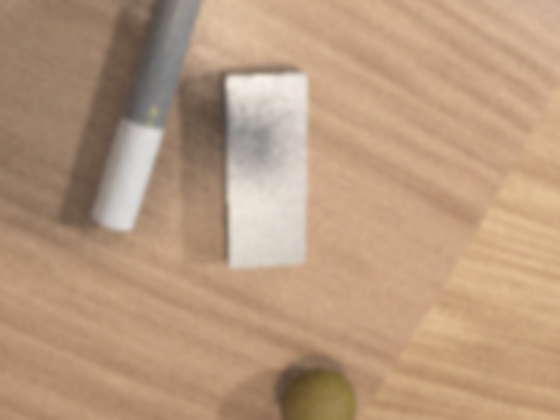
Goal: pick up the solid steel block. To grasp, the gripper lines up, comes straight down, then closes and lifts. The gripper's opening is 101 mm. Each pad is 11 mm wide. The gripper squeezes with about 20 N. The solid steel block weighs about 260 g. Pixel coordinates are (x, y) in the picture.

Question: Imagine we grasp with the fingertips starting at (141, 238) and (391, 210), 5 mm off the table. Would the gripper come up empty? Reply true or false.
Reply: false
